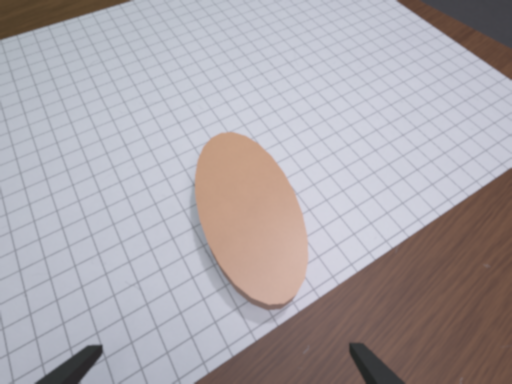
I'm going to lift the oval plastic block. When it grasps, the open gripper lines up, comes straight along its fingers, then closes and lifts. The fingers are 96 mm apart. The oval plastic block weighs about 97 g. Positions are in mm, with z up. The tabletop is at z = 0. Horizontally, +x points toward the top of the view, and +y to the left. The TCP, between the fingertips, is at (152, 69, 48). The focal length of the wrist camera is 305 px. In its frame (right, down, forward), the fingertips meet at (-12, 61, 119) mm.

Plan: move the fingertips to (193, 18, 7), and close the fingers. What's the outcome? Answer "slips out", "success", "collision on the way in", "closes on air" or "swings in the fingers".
collision on the way in

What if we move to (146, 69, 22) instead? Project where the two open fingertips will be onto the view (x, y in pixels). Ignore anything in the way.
(124, 366) and (334, 364)

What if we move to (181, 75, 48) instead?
(104, 273) and (324, 272)

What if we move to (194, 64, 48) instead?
(136, 245) and (346, 244)

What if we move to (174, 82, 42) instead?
(91, 292) and (308, 291)

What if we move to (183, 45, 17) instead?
(188, 285) and (369, 284)
